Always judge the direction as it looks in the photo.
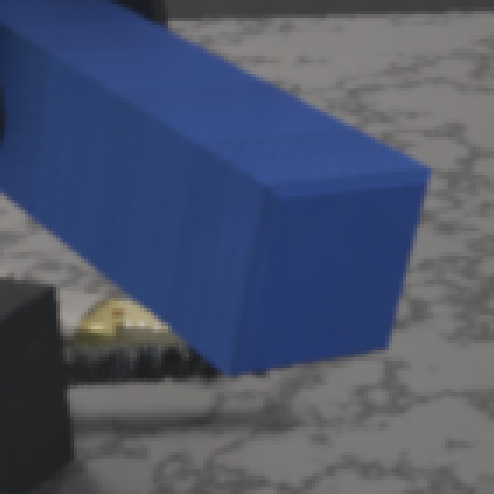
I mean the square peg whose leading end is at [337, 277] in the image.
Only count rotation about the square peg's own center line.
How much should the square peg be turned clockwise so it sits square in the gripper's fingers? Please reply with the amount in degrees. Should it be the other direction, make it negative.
-9
